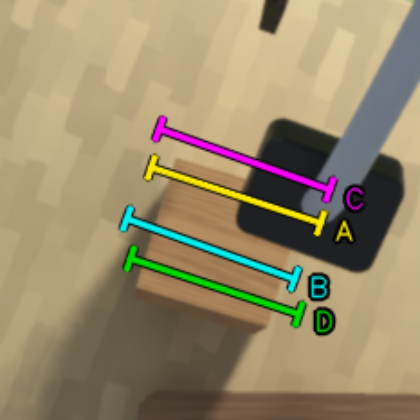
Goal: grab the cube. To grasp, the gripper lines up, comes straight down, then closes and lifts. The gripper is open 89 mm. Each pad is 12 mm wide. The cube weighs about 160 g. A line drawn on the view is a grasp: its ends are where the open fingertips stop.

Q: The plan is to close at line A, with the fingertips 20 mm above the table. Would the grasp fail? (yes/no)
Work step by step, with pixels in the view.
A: Open fingertips: [151, 167] and [320, 223]
Way in: clear.
The fingers overlap it by 44 mm from their tips.
Width at the pads: 63 mm
Once gripped, the pads press on it head-on.
Weight: about 160 g
Center of mass: [216, 249], 31 mm horizontally from the middle of where it's gripped
The pads can hold that.
Answer: no
